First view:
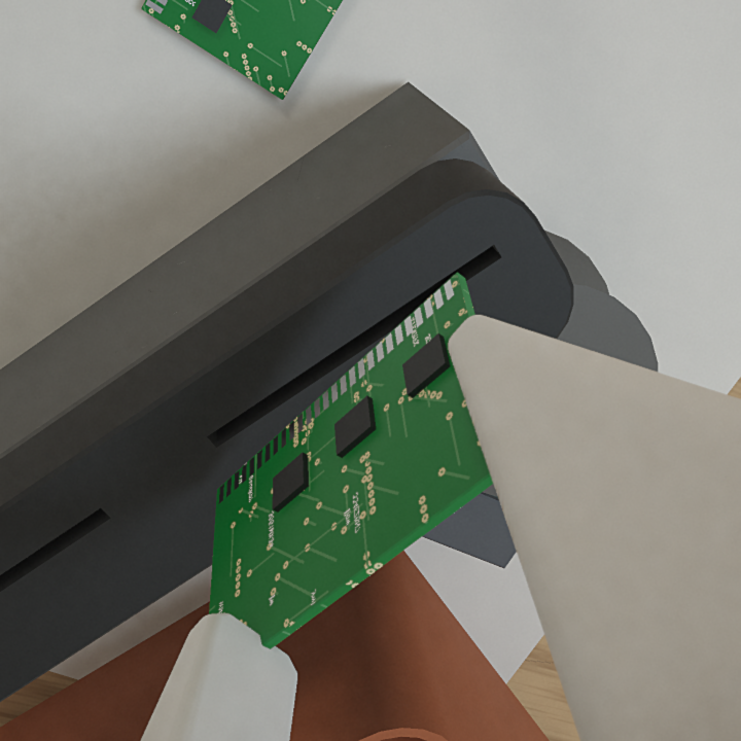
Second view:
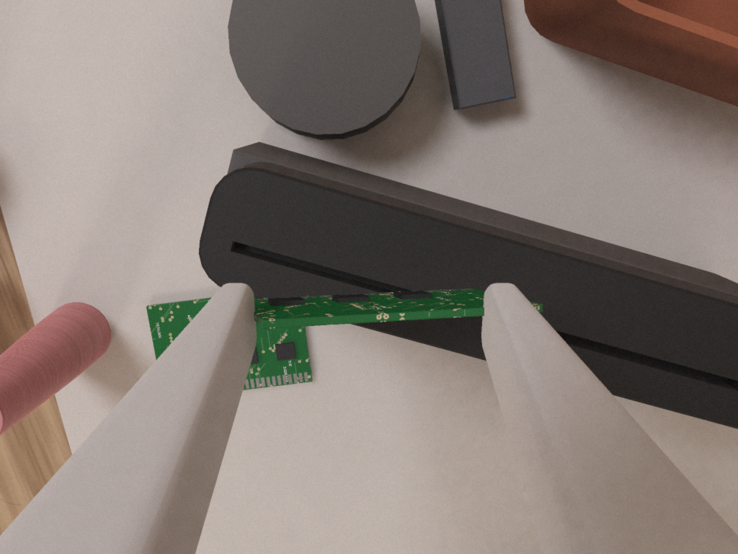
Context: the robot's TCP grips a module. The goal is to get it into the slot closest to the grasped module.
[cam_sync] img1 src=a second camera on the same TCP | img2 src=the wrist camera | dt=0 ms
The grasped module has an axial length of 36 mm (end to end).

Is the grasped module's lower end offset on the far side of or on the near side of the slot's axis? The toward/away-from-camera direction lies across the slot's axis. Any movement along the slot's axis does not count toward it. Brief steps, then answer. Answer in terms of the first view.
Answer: The first view: leading end at x=330, y=391, slot at x=351, y=348
The second view: leading end at x=361, y=296, slot at x=342, y=276
Let g be the gap along the axis, d the offset away from the first view's camera, and s the offset to the right in the first view
s ≈ -4.9 mm
In the first view it looks 5.3 mm out along the axis: 0.42 g + 0.91 d + 0.04 s = 5.3
In the second view it looks 4.5 mm out along the axis: 0.21 g - 0.81 d - 0.55 s = 4.5
Solving: g = 11.5 mm, d = 0.7 mm
=> far side
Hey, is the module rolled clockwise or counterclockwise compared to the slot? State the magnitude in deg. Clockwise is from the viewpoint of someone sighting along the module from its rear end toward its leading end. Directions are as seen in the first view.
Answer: counterclockwise, 16°
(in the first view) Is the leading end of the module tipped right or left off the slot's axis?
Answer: right
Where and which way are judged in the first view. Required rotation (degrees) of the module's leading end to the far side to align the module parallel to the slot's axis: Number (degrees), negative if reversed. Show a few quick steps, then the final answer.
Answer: Leading end at x=330, y=391
30 mm back along its center line: x=341, y=550
If it were straight, that would be at x=355, y=501
The difference has a component of 49.1 px to the far side
At about 6.65 px/mm, that's 49.1 / 6.65 = 7.4 mm
Its rear end leans asin(7.4 / 30) = 14° that way, so its leading end points to the near side
=> 14
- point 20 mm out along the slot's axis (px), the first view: x=368, y=405
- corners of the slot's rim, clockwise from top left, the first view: x=206, y=436, x=494, y=244, x=502, y=257, x=216, y=447
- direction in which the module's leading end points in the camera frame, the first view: [-0.08, -0.64, 0.76]
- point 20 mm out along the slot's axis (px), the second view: x=342, y=295
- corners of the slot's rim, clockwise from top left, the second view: x=233, y=241, x=452, y=301, x=449, y=311, x=230, y=251
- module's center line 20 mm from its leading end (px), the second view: x=385, y=306
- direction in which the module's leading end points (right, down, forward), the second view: [-0.26, -0.07, 0.96]
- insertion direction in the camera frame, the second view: [-0.03, -0.21, 0.98]
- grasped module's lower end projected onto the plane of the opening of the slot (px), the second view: x=360, y=286
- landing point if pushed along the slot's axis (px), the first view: x=323, y=360
